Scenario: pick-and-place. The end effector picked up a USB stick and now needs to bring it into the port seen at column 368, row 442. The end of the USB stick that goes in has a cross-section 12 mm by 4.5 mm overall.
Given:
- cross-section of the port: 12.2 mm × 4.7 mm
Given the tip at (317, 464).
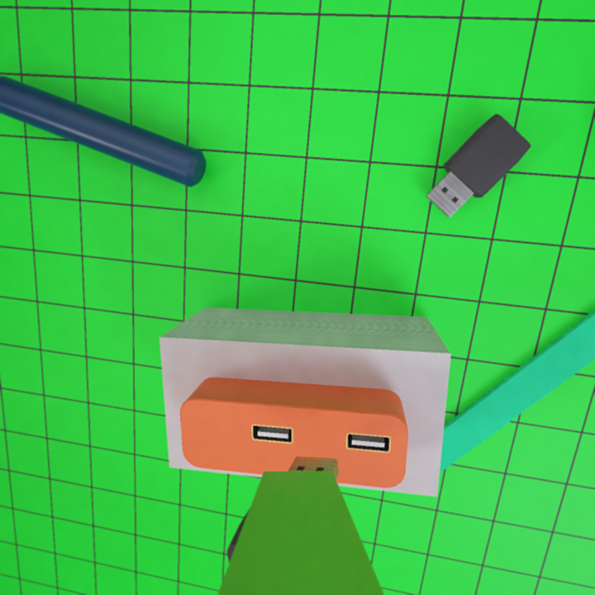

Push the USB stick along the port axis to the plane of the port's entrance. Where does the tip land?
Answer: (321, 441)
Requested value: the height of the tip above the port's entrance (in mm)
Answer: 11 mm
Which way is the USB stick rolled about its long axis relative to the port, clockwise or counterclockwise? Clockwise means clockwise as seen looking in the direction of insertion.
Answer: counterclockwise
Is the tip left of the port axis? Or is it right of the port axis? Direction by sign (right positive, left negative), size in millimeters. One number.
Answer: -14
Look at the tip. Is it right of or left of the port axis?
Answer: left
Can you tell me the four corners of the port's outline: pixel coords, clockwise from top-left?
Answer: (347, 433), (389, 437), (388, 451), (347, 447)
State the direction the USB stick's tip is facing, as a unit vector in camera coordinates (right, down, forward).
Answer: [0.34, -0.19, 0.92]
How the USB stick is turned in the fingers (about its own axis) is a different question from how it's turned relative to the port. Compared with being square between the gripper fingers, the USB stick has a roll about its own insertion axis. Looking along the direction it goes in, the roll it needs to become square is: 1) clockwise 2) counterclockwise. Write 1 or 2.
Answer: 1
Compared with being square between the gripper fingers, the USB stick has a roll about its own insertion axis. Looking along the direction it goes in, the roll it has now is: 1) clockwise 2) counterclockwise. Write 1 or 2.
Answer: 2
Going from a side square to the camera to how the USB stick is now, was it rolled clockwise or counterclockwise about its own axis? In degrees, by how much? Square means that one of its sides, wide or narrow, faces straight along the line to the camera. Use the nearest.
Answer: counterclockwise, 31°
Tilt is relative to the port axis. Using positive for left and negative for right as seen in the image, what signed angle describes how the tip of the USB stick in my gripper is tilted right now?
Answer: -11°
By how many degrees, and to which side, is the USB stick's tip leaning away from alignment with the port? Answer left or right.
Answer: 11 degrees, right
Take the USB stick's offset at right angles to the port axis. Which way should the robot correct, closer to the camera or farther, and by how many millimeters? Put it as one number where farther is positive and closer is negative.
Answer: -1 mm
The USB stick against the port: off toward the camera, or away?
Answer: away
